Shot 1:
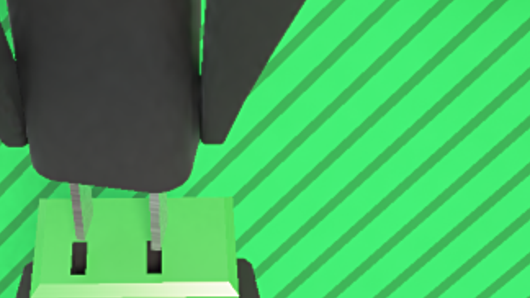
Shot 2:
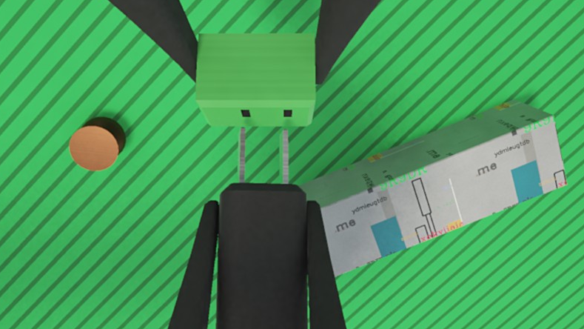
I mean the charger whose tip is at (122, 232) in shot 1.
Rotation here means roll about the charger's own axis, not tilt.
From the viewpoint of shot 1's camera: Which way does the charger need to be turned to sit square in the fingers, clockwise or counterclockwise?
Counterclockwise

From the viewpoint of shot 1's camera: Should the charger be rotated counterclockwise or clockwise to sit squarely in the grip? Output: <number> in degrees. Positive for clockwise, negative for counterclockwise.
-11

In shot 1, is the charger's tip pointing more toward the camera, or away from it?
Away

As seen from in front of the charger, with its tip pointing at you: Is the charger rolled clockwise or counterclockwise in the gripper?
Counterclockwise

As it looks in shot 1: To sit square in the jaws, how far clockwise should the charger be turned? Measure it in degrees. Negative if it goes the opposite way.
-11
